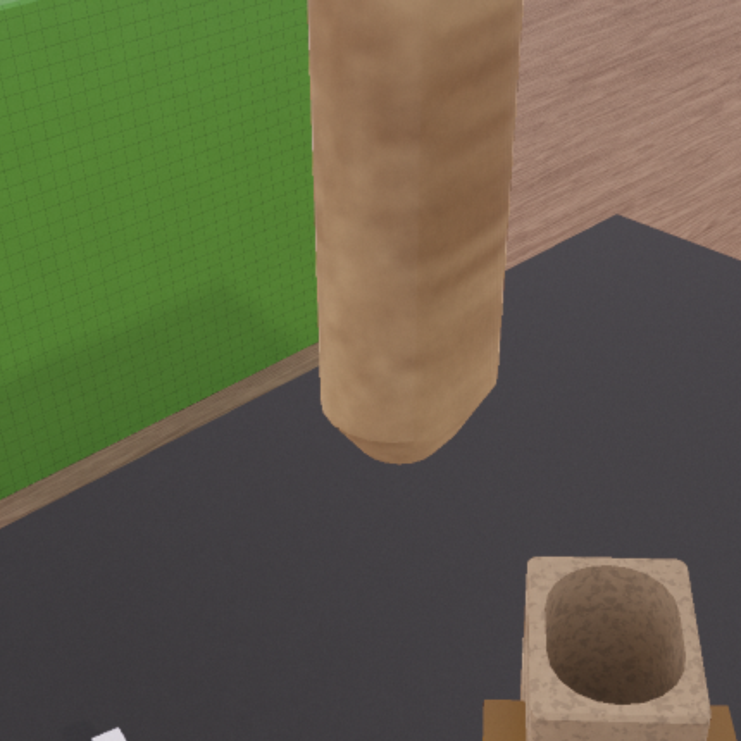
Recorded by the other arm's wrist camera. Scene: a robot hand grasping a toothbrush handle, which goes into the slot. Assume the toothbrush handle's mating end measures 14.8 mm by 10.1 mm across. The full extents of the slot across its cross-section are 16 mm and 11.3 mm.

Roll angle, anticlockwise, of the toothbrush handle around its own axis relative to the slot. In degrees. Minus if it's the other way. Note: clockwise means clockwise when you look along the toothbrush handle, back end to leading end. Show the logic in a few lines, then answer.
Across its leading end, its midline runs from (377, 415) to (443, 444)
Matched to the slot, that would run from (369, 428) to (450, 431)
So it's rolled about 33° clockwise
=> -33

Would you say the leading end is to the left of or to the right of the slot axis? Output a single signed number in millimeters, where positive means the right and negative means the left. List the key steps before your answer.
Leading end at (410, 430), slot at (613, 631)
Gap along the axis ≈ 19.3 mm
Pushed straight in, it lands at (414, 611)
Its miss has a component of 200.4 px to the left
Scale that way ≈ 11.96 px/mm
Offset = 200.4 / 11.96 = 16.8 mm
=> -16.8

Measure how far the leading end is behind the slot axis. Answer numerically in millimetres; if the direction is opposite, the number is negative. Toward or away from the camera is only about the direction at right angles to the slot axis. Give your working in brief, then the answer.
Leading end at (410, 430), slot at (613, 631)
Gap along the axis ≈ 19.3 mm
Pushed straight in, it lands at (414, 611)
Its miss has a component of 9.1 px away from the viewer
Scale that way ≈ 8.57 px/mm
Offset = 9.1 / 8.57 = 1.1 mm
=> 1.1

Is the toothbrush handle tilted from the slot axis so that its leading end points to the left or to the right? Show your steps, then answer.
Leading end at (410, 430)
30 mm back along its center line: (417, 29)
If it were straight, that would be at (400, 33)
The difference has a component of 15.9 px to the right
At about 16.49 px/mm, that's 15.9 / 16.49 = 1.0 mm
Its back end leans asin(1.0 / 30) = 2° that way, so its leading end points to the left
=> left

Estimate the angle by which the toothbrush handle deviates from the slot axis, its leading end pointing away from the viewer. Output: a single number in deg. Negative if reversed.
-1

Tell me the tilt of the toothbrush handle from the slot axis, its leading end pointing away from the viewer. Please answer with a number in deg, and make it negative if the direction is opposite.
-1

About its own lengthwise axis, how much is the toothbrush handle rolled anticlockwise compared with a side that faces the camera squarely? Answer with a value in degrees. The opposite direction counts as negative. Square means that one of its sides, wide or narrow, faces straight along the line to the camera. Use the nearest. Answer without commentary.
-35
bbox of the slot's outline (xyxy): [545, 566, 685, 704]
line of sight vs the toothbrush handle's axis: 54 deg
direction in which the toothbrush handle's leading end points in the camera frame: [-0.02, 0.78, 0.63]
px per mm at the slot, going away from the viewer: 8.7
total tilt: 2 deg
